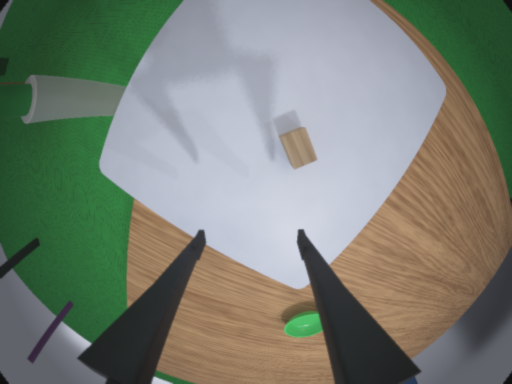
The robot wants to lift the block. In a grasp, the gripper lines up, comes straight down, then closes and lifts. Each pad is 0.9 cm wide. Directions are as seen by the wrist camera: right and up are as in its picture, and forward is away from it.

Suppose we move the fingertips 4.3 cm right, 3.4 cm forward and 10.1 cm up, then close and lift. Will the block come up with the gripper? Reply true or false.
false

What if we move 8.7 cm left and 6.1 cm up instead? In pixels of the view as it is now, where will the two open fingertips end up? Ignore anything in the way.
[116, 161] and [182, 154]

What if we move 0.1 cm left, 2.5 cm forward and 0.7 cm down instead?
[211, 238] and [289, 238]

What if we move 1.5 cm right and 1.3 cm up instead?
[224, 220] and [316, 218]
